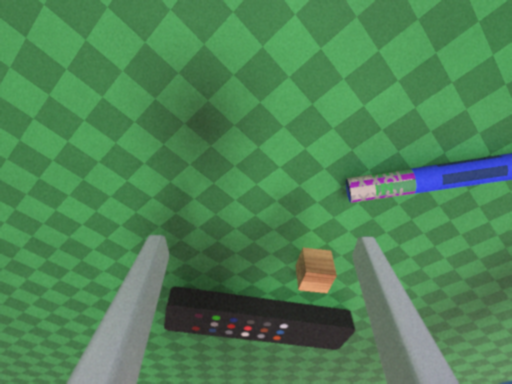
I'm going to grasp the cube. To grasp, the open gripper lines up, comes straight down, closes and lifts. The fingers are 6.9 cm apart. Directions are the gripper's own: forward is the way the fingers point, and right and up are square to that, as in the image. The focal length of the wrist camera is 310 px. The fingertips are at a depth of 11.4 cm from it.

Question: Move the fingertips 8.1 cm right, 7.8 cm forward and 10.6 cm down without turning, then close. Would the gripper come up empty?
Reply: Yes

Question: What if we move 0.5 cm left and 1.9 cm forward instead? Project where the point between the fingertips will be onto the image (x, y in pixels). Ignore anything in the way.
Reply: (248, 210)

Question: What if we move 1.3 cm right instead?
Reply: (296, 246)

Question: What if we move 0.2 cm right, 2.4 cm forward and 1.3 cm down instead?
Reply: (263, 224)

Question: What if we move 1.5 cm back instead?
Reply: (261, 281)

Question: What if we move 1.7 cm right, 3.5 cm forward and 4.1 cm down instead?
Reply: (291, 245)

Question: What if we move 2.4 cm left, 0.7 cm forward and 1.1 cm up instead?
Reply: (193, 211)
